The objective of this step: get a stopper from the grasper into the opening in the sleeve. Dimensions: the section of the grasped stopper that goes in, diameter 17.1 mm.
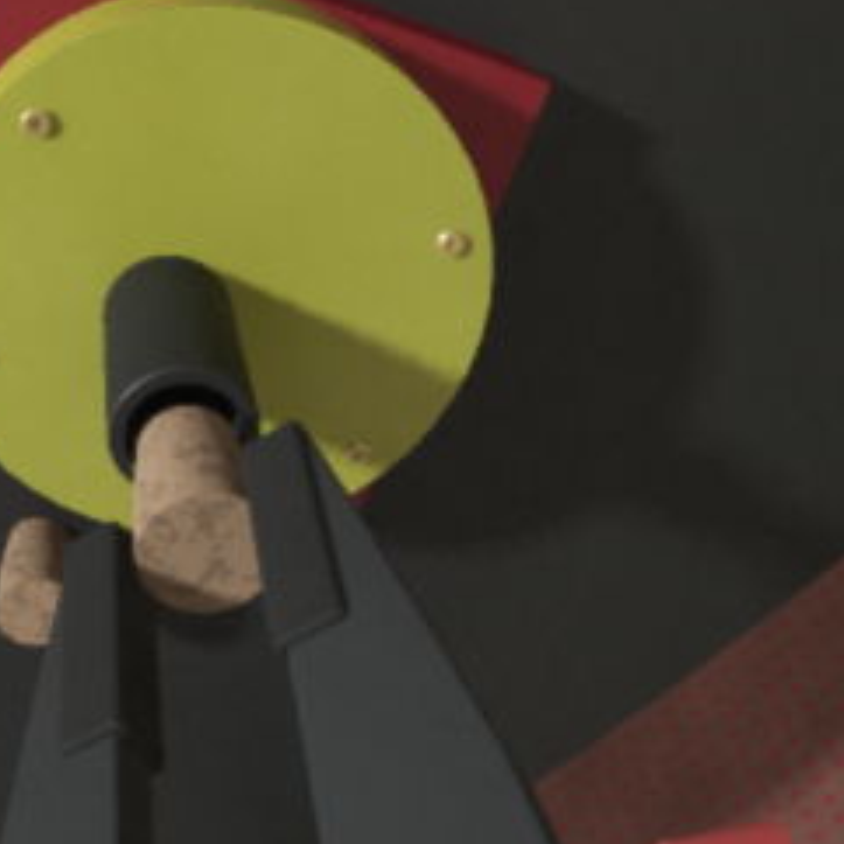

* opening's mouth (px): [184, 436]
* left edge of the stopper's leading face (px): [137, 457]
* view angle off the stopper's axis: 31°
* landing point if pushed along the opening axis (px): [184, 436]
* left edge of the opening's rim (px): [124, 444]
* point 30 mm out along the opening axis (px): [201, 560]
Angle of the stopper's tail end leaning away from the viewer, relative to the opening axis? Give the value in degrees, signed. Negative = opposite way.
-1
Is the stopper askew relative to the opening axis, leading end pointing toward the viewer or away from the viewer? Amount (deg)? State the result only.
away, 1°
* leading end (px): [186, 449]
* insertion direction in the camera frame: [-0.03, -0.56, 0.82]
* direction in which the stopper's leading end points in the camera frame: [-0.06, -0.55, 0.83]
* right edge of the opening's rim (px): [244, 428]
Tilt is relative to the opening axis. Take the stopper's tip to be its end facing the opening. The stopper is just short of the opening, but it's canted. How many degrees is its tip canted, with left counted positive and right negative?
+2°
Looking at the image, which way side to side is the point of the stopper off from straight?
Left
